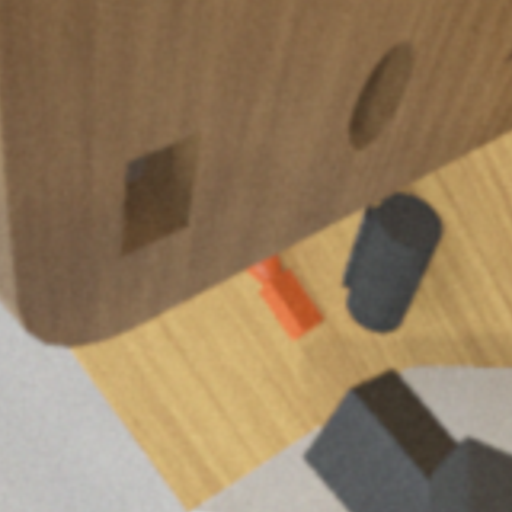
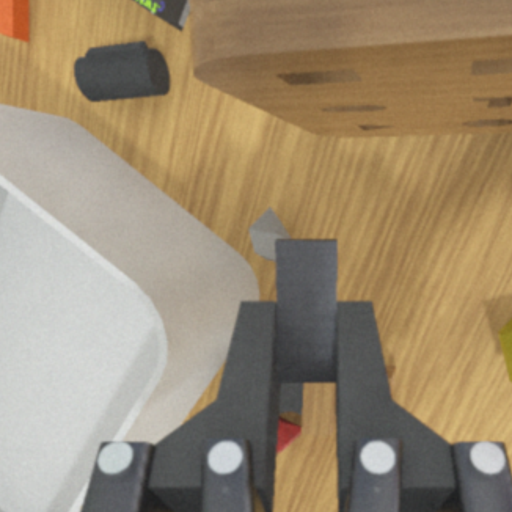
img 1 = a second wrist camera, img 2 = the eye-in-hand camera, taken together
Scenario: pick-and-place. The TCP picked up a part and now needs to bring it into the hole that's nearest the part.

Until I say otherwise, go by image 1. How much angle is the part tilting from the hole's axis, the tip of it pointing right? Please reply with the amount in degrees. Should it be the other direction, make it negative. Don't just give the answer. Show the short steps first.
Tip at (346, 412)
10 mm back along its center line: (416, 494)
If it were straight, that would be at (418, 493)
The difference has a component of 2.5 px left
At about 10.74 px/mm, that's 2.5 / 10.74 = 0.2 mm
Its rear end leans asin(0.2 / 10) = 1° that way, so its tip points right
Answer: 1

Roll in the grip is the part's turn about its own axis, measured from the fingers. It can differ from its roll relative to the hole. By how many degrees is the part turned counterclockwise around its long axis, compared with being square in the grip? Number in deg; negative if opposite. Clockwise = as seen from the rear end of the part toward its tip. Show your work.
Across its tip, its midline runs from (324, 424) to (368, 402)
Square in the fingers, that would run from (324, 424) to (368, 402)
So it's rolled about 0°
Answer: 0

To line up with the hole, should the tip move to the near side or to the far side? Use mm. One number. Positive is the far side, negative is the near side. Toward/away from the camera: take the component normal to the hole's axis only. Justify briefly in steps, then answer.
Image 1: tip at (346, 412), hole at (159, 197)
Image 2: tip at (306, 239), hole at (320, 77)
Let g be the gap along the axis, d the offset away from image 1's camera, and s the offset to the right in image 1
s ≈ -0.4 mm
In image 1 it looks 23.0 mm out along the axis: 0.88 g + 0.47 d = 23.0
In image 2 it looks -2.4 mm across the axis (right is positive): -0.7 d + 0.71 s = -2.4
Solving: g = 24.5 mm, d = 3.0 mm
Answer: -3.0

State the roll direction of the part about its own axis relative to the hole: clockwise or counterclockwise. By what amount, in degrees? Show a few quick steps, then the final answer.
Across its tip, its midline runs from (324, 424) to (368, 402)
Matched to the hole, that would run from (321, 428) to (371, 397)
So it's rolled about 14° clockwise
Answer: 14 deg clockwise
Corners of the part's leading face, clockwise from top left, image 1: (349, 387), (393, 366), (344, 435), (301, 457)
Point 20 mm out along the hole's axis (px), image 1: (310, 365)
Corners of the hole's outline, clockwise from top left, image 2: (274, 74), (354, 69), (363, 81), (290, 85)
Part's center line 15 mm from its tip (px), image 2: (307, 322)
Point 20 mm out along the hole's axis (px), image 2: (320, 212)
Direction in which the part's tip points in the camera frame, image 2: [0.01, -0.95, -0.31]
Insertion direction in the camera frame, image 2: [0.00, -0.94, -0.34]
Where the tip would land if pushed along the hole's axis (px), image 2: (305, 80)
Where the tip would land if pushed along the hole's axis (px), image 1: (167, 213)
